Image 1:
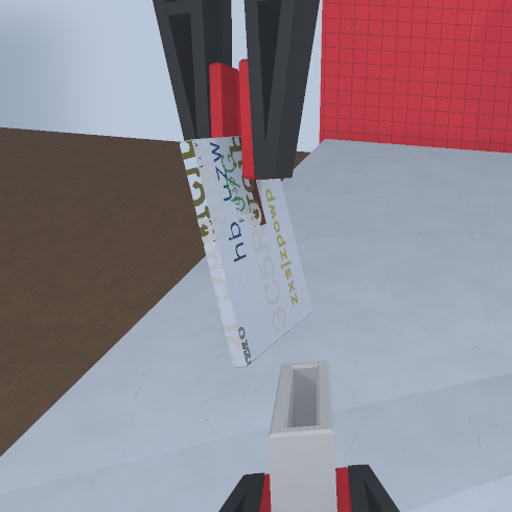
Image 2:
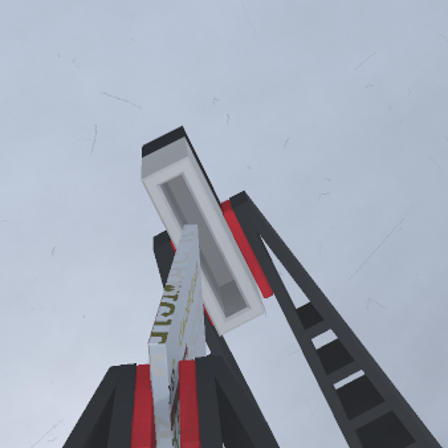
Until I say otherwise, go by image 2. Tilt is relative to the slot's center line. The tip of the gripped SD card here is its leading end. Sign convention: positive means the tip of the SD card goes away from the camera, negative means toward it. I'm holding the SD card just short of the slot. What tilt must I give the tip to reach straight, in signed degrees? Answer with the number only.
3
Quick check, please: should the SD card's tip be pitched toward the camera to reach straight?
No
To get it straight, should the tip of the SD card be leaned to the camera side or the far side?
Lean it 3° to the far side.
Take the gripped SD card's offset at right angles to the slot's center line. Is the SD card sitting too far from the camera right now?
Yes
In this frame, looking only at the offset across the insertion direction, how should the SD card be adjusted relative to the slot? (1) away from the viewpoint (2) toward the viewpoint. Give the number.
2
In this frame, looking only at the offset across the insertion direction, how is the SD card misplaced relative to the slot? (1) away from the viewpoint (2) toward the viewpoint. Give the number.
1
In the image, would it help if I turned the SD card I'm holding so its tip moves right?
No
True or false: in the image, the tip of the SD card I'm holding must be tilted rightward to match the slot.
False
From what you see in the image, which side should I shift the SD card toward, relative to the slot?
The right
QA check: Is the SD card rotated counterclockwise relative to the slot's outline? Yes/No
No
